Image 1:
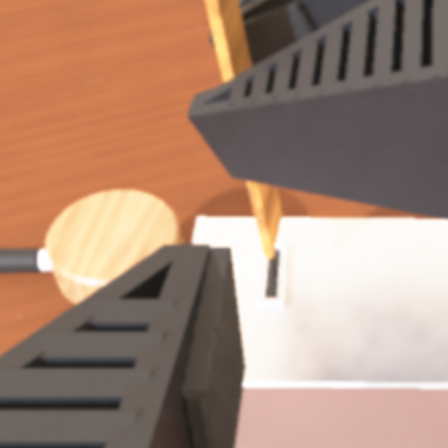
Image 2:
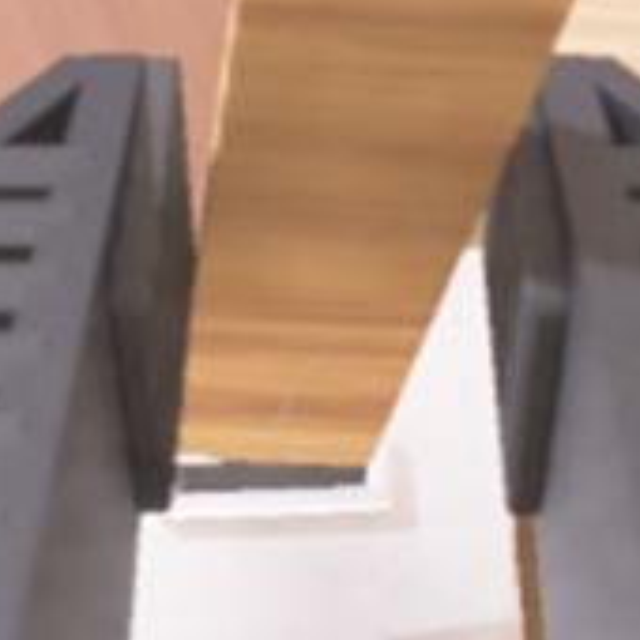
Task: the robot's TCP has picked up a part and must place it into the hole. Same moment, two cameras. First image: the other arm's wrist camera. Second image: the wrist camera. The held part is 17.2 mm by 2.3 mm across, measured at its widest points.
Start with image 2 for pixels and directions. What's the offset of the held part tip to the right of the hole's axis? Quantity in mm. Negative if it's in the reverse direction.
0.4

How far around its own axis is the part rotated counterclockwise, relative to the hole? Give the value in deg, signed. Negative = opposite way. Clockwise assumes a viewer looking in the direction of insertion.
-2

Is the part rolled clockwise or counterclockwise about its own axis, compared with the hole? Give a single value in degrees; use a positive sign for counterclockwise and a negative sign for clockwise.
-2

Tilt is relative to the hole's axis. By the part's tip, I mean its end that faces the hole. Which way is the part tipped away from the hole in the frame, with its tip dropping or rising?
dropping

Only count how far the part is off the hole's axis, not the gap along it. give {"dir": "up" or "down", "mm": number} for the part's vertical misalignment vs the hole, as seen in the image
{"dir": "down", "mm": 1.1}

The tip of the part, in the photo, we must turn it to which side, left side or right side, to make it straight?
right

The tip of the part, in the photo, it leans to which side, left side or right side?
left
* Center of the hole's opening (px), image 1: [272, 270]
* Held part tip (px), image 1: [273, 236]
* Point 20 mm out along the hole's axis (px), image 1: [266, 215]
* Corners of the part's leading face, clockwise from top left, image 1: [273, 216], [282, 216], [273, 257], [264, 258]
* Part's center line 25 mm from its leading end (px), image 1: [254, 150]
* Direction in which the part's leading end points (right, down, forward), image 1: [0.11, 0.73, 0.68]
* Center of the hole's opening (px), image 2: [273, 472]
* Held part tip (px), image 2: [271, 449]
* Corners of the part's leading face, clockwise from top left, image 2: [171, 432], [370, 441], [370, 466], [170, 457]
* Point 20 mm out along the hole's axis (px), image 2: [262, 410]
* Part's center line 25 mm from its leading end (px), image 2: [309, 319]
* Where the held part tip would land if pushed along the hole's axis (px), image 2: [277, 484]
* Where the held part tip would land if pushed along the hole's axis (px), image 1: [277, 269]

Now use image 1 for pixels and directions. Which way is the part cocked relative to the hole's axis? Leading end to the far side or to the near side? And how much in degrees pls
10° to the near side

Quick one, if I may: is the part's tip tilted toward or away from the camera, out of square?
Toward
